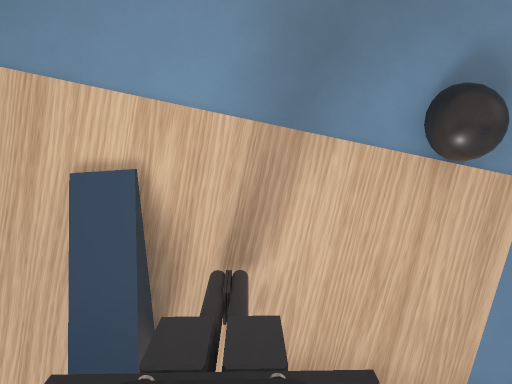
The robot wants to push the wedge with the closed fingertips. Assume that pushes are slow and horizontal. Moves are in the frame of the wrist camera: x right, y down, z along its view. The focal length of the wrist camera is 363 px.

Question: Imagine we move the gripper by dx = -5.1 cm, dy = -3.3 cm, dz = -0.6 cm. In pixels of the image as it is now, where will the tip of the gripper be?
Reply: (121, 218)

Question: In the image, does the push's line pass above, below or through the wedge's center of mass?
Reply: Above it

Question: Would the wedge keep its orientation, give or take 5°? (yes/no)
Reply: no
